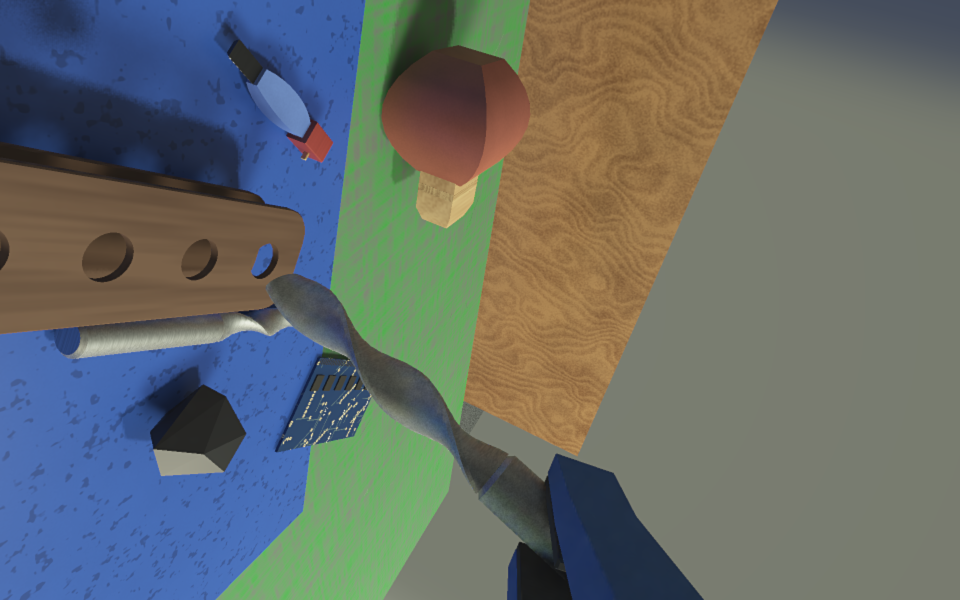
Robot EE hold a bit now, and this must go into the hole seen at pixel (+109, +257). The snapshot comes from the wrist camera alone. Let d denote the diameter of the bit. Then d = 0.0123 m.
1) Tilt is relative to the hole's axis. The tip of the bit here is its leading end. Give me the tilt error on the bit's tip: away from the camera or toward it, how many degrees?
Toward the camera, 7°
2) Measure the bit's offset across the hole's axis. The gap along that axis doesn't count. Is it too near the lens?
No
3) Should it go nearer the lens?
Yes
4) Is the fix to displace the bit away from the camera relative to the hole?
No
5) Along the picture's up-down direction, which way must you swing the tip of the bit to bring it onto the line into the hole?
Downward
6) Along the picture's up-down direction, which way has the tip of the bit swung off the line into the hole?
Upward
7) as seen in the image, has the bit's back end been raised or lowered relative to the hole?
it's been lowered.
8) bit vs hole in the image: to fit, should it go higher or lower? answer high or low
low
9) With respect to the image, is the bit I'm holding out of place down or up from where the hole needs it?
up
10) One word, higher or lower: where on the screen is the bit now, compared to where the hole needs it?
higher
